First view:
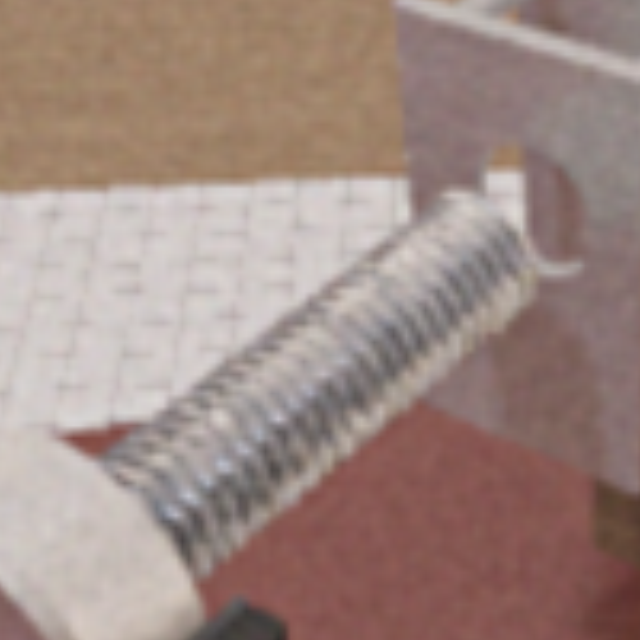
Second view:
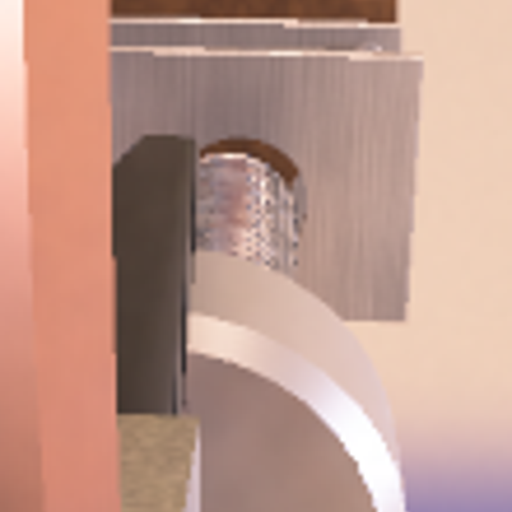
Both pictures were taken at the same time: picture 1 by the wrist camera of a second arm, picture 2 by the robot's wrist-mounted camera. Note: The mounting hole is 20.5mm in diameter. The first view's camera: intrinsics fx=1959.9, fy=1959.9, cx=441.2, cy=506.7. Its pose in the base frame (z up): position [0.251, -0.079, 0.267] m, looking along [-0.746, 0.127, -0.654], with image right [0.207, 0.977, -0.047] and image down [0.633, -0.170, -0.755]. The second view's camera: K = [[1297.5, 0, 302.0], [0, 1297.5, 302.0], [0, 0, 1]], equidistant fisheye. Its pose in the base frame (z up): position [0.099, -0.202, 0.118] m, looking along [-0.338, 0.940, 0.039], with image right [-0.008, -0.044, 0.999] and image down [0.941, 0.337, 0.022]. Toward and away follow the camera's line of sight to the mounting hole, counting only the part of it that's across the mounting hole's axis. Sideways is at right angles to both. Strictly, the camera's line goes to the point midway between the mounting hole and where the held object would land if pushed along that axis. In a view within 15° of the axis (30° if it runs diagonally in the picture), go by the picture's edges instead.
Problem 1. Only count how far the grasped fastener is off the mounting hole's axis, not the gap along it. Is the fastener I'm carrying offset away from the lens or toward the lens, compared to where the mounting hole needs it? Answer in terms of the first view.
It's offset away from the lens.

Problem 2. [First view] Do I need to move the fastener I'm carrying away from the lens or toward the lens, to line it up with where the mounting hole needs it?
I need to move it toward the lens.

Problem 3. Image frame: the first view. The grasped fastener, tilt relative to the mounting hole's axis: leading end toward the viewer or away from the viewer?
toward

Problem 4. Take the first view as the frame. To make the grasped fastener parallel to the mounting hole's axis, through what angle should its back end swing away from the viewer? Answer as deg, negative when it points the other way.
-3

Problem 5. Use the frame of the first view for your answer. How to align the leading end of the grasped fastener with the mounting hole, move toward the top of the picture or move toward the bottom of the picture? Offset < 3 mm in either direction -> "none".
none
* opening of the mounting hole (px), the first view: (532, 211)
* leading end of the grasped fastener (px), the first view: (484, 251)
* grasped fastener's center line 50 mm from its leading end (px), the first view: (240, 446)
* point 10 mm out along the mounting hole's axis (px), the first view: (490, 244)
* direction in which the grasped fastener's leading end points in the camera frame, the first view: [0.62, -0.56, 0.55]
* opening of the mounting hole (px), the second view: (240, 204)
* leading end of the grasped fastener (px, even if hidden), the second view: (228, 218)
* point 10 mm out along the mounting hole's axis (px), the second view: (238, 224)
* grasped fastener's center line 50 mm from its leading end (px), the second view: (200, 348)
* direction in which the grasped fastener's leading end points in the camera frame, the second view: [0.01, -0.33, 0.94]
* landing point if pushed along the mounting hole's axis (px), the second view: (230, 198)
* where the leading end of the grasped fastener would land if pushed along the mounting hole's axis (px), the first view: (527, 218)
